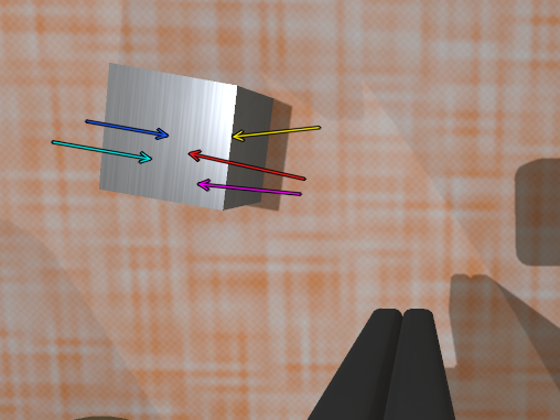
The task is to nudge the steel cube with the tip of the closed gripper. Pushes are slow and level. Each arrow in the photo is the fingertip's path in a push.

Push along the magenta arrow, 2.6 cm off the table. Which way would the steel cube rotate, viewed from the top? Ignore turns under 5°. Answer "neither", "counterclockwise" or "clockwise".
clockwise

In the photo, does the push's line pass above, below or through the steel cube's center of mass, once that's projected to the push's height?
Below it

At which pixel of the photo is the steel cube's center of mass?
(193, 140)

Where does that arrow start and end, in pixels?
From (300, 194) to (199, 184)
